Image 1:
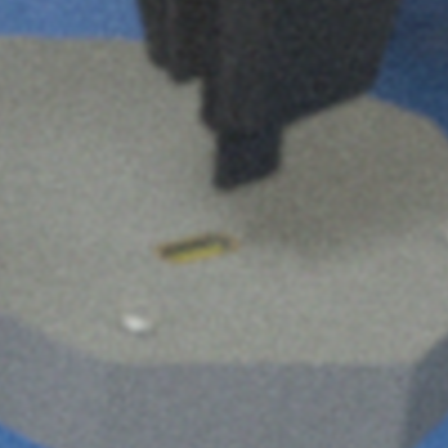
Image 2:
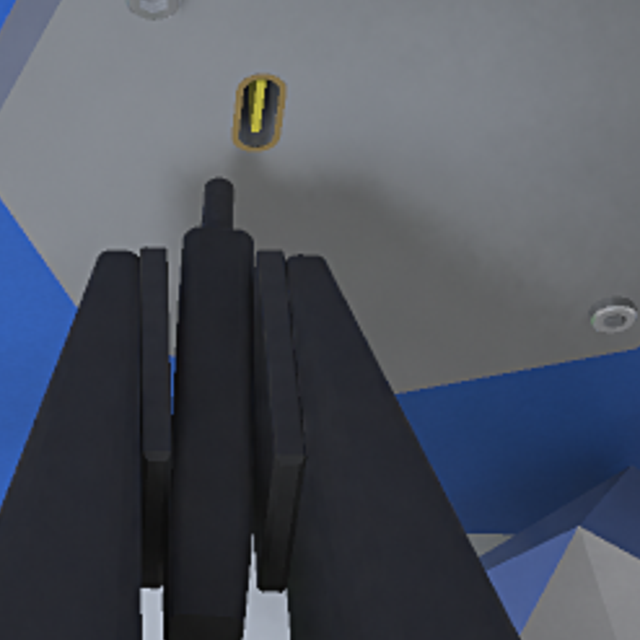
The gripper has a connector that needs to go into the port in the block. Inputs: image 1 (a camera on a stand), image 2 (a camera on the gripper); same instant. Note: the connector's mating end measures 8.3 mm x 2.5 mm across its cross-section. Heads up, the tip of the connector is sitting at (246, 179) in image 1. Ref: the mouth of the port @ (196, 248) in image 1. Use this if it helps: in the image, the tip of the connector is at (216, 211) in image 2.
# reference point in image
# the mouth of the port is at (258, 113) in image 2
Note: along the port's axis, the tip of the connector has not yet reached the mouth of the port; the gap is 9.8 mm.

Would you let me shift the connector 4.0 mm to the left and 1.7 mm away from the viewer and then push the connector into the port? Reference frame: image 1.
No. Tilt the connector's tail end 3° to the right and 7° away from the viewer, pivoting on its tip. Then make that move, and guide it straight in.
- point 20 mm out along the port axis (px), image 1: (221, 76)
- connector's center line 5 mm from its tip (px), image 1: (249, 138)
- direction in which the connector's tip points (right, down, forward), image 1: [-0.01, 0.91, 0.42]
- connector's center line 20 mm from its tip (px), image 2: (211, 392)
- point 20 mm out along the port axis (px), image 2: (271, 296)
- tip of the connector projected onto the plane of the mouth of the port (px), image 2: (213, 127)
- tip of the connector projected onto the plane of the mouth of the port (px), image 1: (233, 262)

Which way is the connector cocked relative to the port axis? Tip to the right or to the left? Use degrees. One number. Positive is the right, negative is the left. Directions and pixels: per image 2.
3

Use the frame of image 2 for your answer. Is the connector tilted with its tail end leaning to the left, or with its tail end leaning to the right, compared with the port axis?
left
